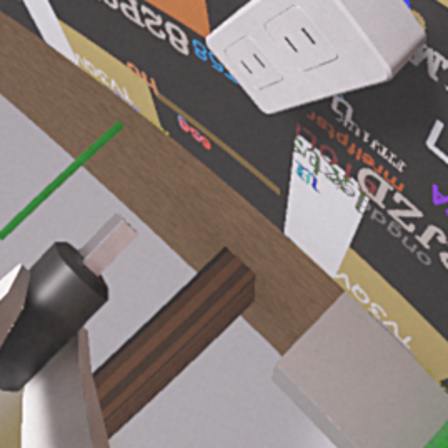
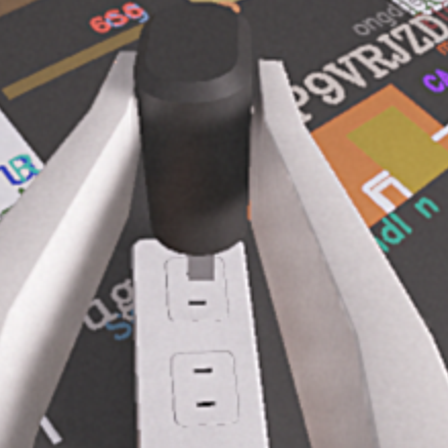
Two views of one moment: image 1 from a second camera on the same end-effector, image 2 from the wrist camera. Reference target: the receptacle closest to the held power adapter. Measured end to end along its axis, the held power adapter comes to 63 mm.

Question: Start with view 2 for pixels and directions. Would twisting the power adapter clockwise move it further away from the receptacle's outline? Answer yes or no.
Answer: Yes
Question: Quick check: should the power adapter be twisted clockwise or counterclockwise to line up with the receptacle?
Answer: counterclockwise
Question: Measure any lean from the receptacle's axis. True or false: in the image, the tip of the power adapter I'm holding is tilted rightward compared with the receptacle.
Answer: True
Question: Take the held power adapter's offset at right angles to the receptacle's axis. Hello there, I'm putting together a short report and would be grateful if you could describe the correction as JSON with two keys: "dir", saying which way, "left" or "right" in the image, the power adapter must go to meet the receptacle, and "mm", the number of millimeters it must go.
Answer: {"dir": "right", "mm": 5}
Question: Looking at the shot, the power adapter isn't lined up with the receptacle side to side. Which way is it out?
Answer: Left
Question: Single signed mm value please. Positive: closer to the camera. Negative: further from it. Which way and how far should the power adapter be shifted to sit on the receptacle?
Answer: -2
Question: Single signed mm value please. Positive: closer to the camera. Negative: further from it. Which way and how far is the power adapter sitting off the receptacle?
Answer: 2
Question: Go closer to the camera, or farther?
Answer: Farther.
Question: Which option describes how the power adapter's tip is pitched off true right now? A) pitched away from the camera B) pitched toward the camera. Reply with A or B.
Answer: B
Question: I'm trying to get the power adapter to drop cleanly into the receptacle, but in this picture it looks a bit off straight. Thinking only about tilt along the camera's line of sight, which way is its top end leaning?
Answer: Away from the camera
